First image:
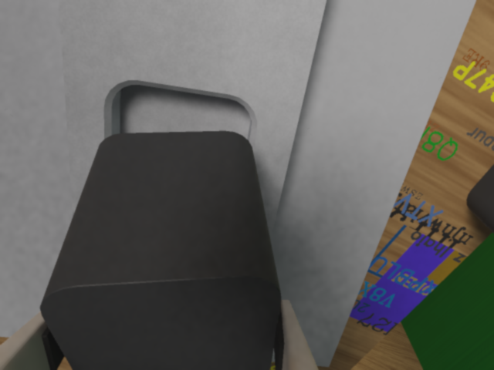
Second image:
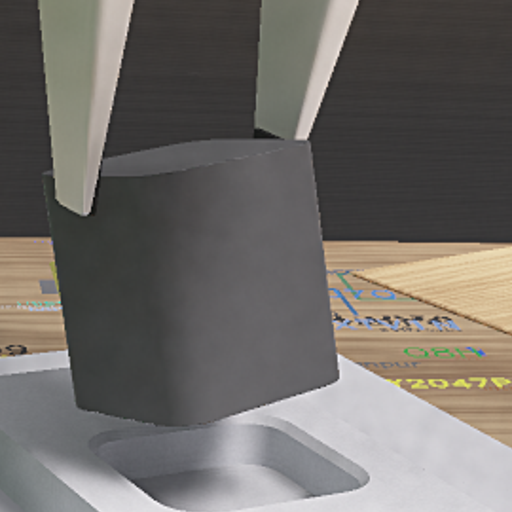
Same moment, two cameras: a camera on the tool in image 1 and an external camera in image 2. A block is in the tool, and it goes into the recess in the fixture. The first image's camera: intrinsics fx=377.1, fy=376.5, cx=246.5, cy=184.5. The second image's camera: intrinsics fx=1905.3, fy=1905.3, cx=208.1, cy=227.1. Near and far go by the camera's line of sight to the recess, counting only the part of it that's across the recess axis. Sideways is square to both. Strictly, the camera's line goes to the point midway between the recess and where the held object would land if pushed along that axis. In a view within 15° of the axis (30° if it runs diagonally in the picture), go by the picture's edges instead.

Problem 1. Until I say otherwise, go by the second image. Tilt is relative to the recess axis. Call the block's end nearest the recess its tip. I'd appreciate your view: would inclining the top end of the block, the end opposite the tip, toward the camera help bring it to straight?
Yes
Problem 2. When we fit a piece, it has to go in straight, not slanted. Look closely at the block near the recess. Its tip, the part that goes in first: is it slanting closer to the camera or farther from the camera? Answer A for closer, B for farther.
A
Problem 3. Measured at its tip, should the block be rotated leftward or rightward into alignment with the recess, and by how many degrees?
Leftward, 10.9°
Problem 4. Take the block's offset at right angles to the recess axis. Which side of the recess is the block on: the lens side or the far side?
the far side
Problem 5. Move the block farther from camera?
No
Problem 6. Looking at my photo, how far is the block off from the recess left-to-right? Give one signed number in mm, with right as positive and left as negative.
-6 mm
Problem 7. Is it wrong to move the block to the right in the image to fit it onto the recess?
No
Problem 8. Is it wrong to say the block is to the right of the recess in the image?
Yes
